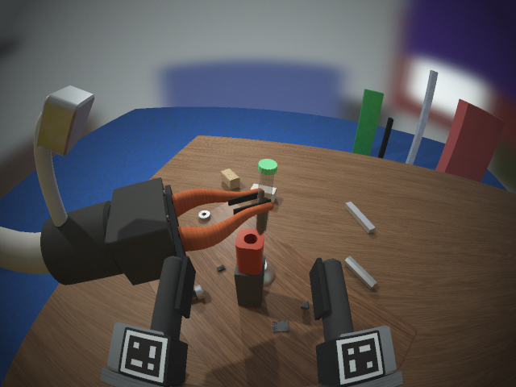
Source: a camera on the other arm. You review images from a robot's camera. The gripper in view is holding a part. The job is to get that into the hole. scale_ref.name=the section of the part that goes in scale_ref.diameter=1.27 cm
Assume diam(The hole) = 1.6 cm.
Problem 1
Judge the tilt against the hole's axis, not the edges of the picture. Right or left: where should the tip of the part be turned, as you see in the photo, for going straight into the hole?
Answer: right
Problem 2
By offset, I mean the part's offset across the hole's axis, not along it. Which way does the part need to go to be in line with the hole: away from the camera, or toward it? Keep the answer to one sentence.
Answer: It needs to go away from the camera.
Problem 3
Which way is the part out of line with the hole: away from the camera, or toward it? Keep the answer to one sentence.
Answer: It is out of line toward the camera.
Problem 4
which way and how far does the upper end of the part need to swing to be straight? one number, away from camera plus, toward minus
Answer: +5°
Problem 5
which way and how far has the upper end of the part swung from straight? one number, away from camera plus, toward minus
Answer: -5°
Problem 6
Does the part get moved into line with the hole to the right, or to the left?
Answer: left
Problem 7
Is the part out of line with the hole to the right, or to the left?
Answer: right
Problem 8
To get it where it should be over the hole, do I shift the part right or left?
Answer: left
